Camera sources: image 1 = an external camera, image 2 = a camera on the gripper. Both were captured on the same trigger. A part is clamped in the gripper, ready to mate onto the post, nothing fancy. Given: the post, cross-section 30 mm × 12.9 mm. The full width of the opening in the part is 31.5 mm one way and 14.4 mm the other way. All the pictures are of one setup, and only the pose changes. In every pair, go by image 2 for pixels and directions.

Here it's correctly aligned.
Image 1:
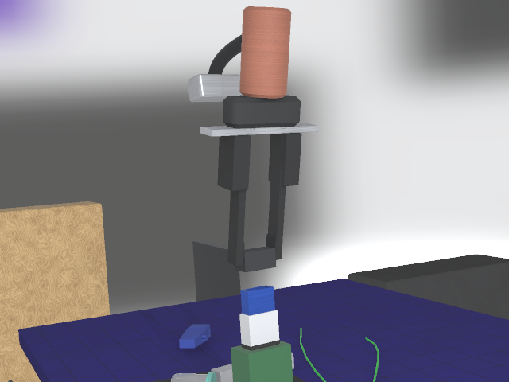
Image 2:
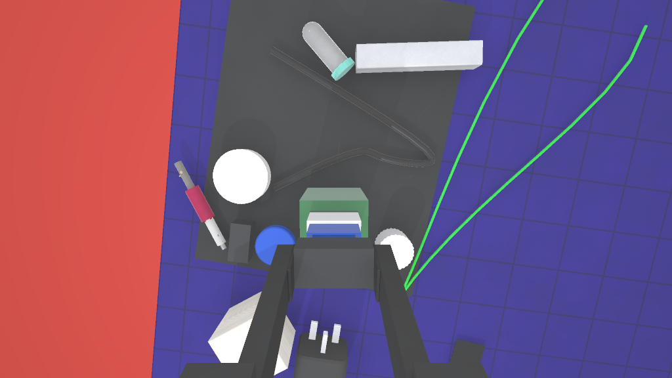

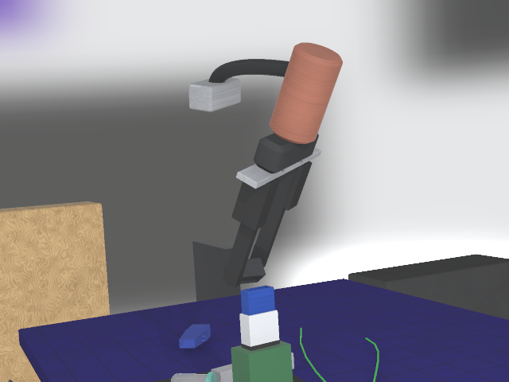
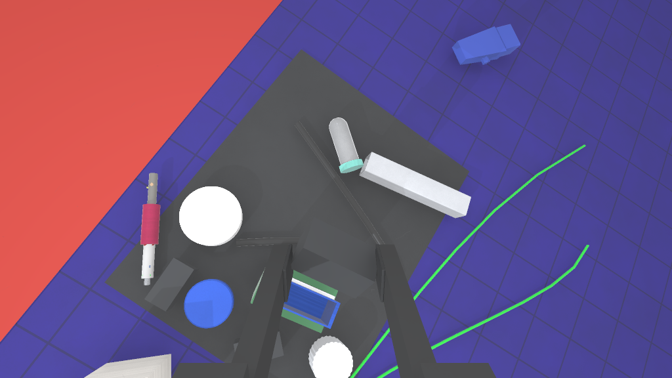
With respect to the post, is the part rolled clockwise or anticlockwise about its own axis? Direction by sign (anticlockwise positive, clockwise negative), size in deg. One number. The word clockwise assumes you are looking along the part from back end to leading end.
0.0
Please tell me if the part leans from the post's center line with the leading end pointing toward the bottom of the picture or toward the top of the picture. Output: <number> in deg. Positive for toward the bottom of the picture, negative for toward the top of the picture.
26.8
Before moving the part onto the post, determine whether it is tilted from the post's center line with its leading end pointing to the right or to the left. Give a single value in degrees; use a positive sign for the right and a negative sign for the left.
-15.1
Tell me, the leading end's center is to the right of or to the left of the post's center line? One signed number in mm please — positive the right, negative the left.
8.2
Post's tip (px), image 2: (307, 303)
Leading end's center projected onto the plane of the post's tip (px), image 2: (324, 267)

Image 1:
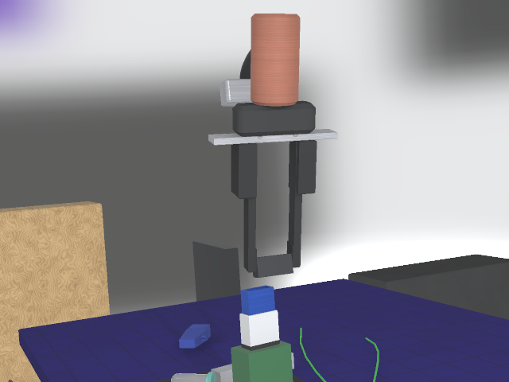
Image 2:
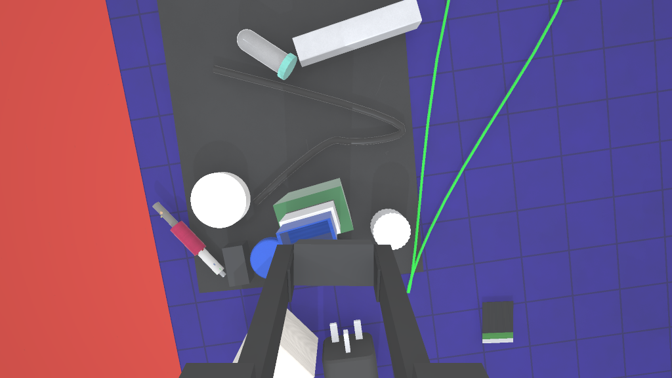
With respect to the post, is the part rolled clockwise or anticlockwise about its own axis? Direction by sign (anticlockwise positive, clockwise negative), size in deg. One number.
-16.1
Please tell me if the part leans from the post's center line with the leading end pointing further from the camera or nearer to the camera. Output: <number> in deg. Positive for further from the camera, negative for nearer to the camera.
7.1
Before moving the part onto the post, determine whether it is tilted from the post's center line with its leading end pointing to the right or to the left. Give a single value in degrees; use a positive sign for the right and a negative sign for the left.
2.2
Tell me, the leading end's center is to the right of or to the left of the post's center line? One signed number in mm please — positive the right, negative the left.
15.9
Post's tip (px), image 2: (306, 237)
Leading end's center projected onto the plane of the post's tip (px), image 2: (334, 250)

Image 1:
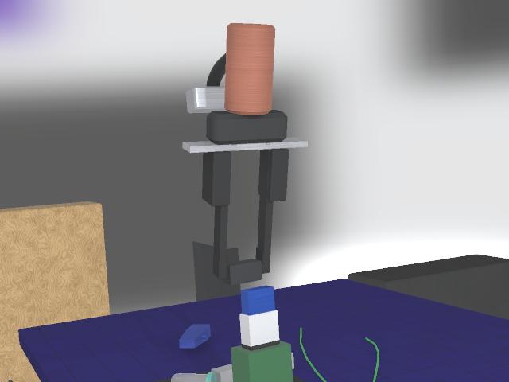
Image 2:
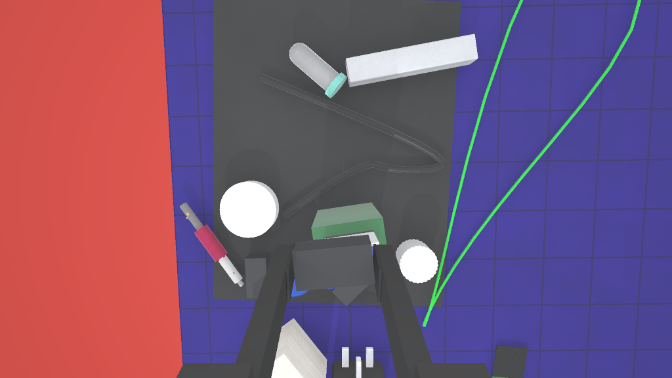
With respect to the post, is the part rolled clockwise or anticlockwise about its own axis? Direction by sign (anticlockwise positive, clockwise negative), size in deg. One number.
-2.6
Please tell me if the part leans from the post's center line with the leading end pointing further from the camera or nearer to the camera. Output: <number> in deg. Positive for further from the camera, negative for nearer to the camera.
-0.1
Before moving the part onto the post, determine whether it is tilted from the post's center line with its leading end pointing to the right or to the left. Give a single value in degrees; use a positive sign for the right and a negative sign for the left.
1.2
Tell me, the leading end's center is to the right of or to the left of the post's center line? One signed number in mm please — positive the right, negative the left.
-9.4
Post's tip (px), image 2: (354, 273)
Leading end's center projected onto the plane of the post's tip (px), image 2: (334, 252)
